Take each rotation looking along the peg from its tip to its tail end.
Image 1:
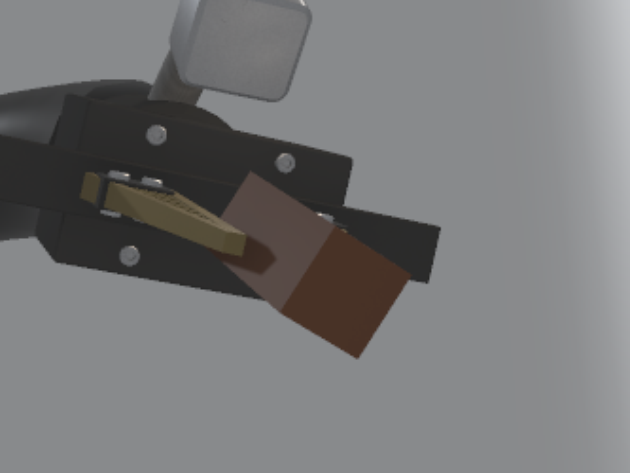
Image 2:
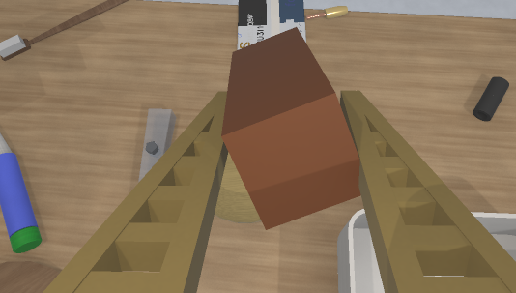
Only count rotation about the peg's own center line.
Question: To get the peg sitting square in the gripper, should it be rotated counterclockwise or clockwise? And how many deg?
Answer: Counterclockwise, 20 degrees

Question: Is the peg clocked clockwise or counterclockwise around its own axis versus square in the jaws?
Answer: Clockwise
